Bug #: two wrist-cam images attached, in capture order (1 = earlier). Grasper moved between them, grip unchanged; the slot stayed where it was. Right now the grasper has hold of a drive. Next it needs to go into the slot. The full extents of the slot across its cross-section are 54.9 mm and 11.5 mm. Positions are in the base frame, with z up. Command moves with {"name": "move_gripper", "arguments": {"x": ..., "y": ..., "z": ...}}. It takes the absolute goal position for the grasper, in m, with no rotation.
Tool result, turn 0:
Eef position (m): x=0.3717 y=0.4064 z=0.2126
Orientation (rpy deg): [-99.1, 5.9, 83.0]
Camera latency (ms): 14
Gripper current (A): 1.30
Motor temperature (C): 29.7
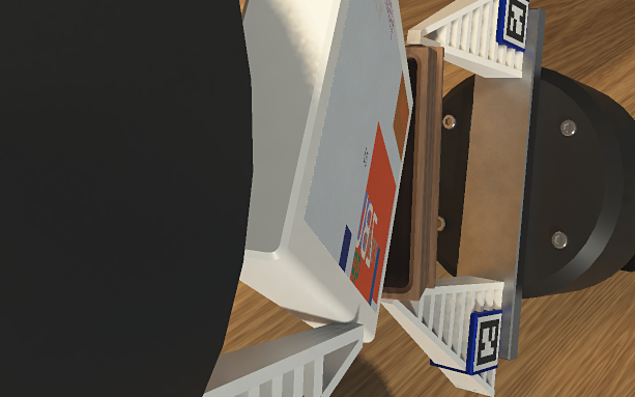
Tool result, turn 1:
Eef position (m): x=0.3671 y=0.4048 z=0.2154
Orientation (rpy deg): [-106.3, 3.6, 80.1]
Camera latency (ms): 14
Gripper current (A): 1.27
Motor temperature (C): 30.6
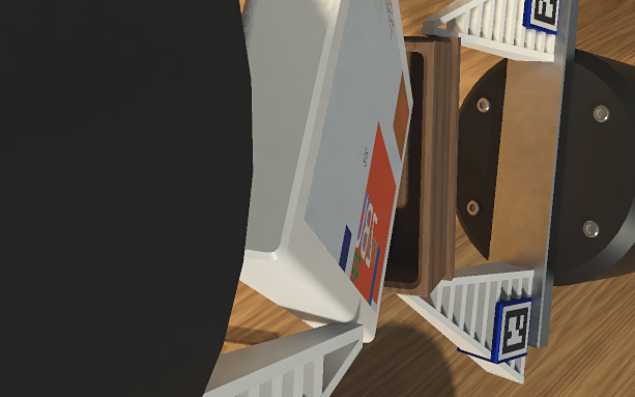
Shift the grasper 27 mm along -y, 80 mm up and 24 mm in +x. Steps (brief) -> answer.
Now at x=0.3671 y=0.4048 z=0.2154
Move by x=0.0240 y=-0.0270 z=0.0800
x: 0.3671 + 0.0240 = 0.3911
y: 0.4048 - 0.0270 = 0.3778
z: 0.2154 + 0.0800 = 0.2954
So: {"name": "move_gripper", "arguments": {"x": 0.3911, "y": 0.3778, "z": 0.2954}}
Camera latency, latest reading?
14 ms
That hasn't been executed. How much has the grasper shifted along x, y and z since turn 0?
x=-0.0046 y=-0.0016 z=0.0028
